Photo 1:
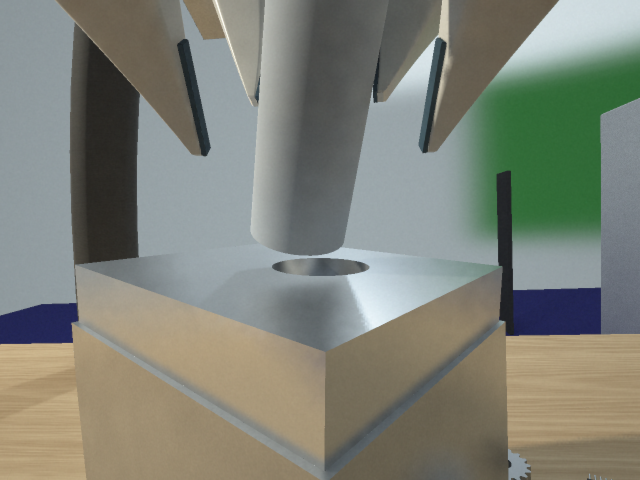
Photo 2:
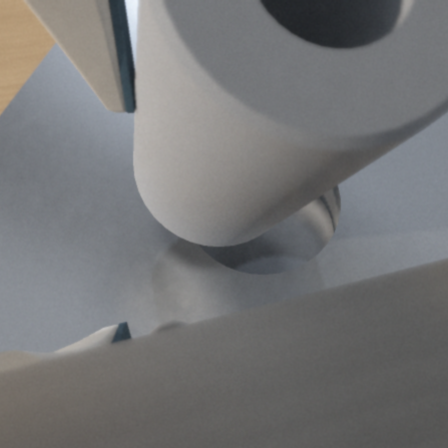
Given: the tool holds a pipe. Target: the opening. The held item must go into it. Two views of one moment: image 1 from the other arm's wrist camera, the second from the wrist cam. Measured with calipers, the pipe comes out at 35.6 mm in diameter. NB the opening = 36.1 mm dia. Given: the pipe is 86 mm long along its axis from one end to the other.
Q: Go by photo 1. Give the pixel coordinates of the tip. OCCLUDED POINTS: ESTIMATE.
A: [298, 233]

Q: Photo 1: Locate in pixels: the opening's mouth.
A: [320, 265]

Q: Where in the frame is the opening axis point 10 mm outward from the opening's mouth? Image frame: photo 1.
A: [321, 239]

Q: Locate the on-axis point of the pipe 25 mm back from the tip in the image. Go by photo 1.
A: [306, 169]

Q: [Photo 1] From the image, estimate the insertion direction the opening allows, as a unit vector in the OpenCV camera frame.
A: [-0.01, 0.99, 0.12]

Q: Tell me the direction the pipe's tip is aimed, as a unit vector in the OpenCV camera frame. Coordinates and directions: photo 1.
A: [-0.15, 0.89, 0.44]

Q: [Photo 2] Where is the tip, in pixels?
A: [217, 164]

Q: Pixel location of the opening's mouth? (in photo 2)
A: [262, 201]

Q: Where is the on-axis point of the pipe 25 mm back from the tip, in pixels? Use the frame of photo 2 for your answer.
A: [235, 134]

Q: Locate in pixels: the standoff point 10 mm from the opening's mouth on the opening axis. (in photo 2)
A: [262, 180]

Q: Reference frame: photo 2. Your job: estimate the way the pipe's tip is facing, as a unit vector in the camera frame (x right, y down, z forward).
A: [-0.23, 0.07, 0.97]

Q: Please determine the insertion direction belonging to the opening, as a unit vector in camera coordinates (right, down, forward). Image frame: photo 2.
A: [-0.02, 0.36, 0.93]

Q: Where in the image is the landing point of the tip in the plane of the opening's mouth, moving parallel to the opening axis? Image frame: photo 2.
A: [221, 190]

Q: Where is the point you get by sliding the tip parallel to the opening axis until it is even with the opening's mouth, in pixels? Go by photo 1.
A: [298, 263]

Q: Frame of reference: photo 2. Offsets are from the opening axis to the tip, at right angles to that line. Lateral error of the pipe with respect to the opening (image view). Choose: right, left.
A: Left

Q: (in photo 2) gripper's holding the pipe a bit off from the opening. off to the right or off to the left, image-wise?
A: to the left

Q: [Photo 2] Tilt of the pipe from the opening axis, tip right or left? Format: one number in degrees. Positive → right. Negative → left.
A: -10

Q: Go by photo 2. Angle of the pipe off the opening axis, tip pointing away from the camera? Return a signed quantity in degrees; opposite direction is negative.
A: 18

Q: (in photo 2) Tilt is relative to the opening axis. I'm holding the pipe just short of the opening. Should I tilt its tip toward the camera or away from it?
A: Toward the camera.

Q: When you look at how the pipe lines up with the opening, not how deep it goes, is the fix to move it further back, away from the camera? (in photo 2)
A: No

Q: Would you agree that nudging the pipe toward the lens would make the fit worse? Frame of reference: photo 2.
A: No

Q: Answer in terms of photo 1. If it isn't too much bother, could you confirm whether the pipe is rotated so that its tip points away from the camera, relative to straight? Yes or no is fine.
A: Yes

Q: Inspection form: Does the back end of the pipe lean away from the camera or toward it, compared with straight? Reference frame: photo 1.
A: The back end leans 19° toward the camera.
